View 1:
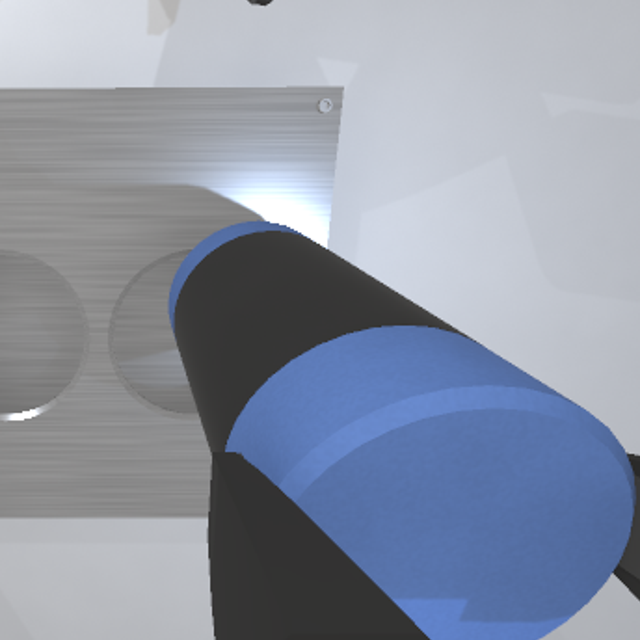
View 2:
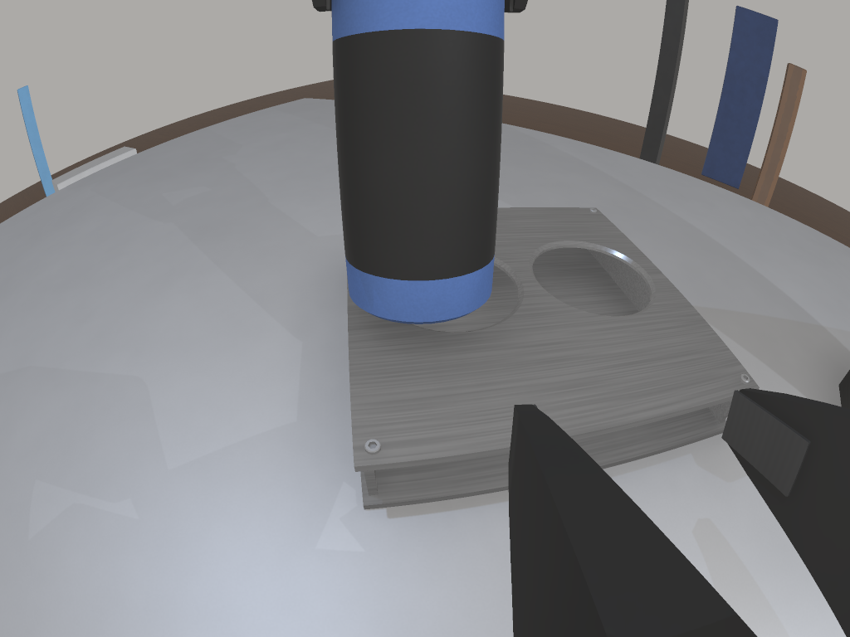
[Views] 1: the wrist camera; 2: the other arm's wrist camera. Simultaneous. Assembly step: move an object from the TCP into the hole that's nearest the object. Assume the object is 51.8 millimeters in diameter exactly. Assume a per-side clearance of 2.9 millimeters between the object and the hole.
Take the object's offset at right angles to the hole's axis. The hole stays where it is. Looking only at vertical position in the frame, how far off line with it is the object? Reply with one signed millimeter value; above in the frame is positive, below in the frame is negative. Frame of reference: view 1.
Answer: +15.1 mm
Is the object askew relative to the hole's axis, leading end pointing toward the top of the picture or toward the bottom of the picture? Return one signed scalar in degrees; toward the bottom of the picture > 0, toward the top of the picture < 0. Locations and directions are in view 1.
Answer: -8
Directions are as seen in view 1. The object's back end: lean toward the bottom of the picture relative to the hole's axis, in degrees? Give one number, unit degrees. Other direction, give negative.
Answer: 8
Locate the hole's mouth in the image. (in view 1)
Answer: (196, 338)
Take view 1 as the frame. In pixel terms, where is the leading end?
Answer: (247, 300)
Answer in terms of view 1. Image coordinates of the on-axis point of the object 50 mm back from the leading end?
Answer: (300, 369)
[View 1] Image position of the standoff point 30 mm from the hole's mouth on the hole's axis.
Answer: (214, 364)
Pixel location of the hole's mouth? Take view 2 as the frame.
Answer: (449, 282)
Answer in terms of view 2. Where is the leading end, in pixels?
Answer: (420, 289)
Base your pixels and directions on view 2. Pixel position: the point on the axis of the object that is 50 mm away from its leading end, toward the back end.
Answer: (419, 151)
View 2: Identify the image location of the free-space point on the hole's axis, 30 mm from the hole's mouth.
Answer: (453, 216)
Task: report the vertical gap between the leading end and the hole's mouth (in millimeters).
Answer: 8.6 mm
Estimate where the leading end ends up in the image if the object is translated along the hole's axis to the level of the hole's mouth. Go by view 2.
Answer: (420, 308)
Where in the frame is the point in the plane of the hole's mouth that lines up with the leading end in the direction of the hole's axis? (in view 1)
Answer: (241, 295)
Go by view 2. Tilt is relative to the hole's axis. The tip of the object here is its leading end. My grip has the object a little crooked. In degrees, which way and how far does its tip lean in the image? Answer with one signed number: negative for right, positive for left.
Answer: -2°
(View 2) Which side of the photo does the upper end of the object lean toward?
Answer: The left.
